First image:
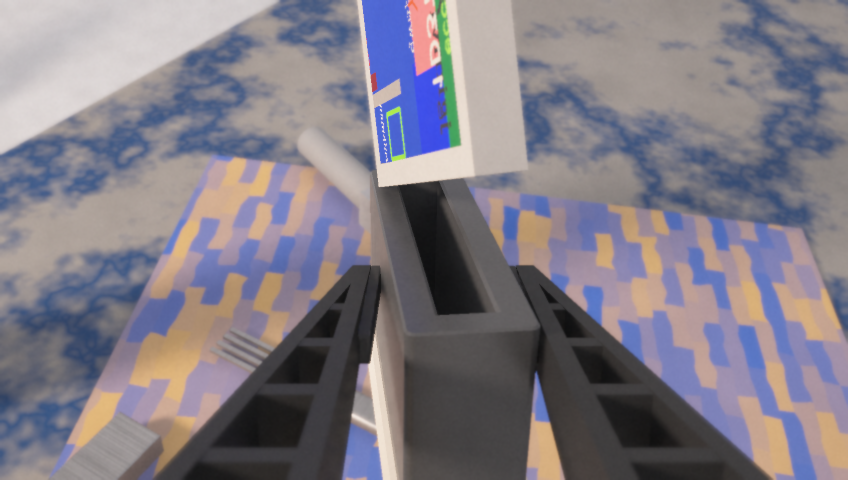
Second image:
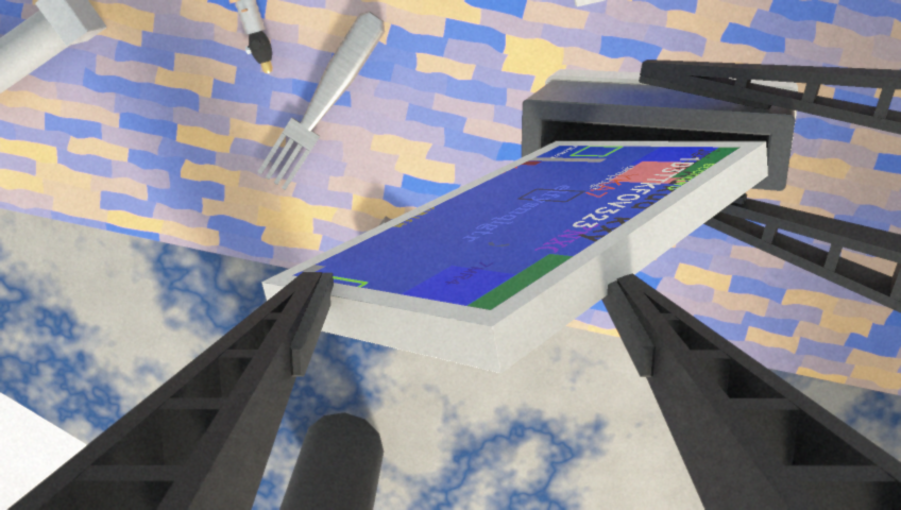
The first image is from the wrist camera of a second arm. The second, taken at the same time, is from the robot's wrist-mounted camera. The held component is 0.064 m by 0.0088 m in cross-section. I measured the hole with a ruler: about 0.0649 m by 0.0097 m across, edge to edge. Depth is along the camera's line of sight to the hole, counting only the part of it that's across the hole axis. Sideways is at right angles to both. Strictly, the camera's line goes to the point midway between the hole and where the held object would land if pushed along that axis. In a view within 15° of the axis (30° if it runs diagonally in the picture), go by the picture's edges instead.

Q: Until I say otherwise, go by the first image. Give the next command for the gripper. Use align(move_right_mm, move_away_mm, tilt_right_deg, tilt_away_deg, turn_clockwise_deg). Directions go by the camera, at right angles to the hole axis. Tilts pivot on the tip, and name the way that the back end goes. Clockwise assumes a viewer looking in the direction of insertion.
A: align(0.0, 2.8, 8, -20, 10)

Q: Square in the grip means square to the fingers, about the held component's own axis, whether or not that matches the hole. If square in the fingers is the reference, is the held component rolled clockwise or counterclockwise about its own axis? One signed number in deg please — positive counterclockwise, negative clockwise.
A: 13.8
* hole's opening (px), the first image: [437, 232]
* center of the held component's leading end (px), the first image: [439, 180]
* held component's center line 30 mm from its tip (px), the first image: [421, 21]
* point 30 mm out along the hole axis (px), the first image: [442, 82]
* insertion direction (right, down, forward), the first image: [-0.02, 0.91, 0.41]
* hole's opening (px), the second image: [649, 144]
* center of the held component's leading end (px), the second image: [653, 156]
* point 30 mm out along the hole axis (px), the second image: [633, 171]
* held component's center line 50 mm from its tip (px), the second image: [551, 215]
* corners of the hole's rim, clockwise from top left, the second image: [541, 120], [769, 135], [765, 169], [540, 151]
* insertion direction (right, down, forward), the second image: [0.34, -0.35, 0.87]
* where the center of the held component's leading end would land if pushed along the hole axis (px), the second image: [658, 146]
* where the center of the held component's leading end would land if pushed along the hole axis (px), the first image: [437, 237]
